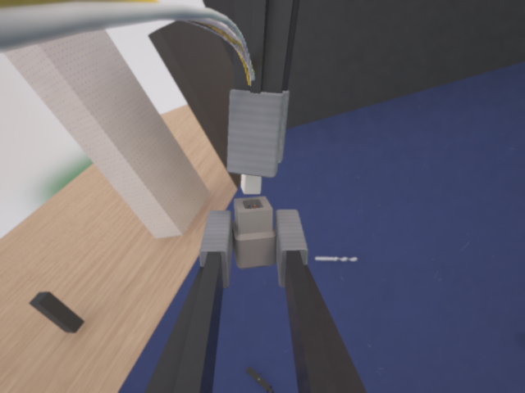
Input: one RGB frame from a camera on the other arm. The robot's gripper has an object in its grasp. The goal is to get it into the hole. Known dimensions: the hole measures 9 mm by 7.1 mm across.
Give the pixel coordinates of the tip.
[250, 190]

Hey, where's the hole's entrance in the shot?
[252, 203]

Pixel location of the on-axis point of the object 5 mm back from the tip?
[251, 178]

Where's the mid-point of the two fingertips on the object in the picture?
[257, 165]

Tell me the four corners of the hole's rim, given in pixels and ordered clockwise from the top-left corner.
[241, 200], [259, 199], [263, 207], [245, 209]

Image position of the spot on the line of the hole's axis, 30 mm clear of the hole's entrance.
[250, 125]

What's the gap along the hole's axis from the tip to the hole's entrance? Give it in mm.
4 mm

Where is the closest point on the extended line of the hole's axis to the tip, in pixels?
[252, 193]

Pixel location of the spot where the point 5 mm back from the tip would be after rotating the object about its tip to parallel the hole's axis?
[250, 178]

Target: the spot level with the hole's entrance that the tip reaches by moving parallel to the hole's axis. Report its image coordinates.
[250, 200]

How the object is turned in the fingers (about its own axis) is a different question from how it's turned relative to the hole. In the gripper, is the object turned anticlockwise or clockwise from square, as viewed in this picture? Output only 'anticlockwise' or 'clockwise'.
anticlockwise

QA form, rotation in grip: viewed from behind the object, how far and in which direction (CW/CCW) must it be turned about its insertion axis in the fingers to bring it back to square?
21° CW

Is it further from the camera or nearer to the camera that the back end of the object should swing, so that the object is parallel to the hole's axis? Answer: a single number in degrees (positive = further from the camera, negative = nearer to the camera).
1

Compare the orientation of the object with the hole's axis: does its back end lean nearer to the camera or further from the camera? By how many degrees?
1° nearer

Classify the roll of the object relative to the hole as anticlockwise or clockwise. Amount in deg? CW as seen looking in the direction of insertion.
1° anticlockwise

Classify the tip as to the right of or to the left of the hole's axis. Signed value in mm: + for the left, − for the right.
1

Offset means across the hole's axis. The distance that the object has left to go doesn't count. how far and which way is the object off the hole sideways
1 mm left

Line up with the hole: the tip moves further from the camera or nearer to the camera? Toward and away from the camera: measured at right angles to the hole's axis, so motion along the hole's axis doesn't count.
Nearer

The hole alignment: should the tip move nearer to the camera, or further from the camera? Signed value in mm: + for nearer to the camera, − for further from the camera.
4
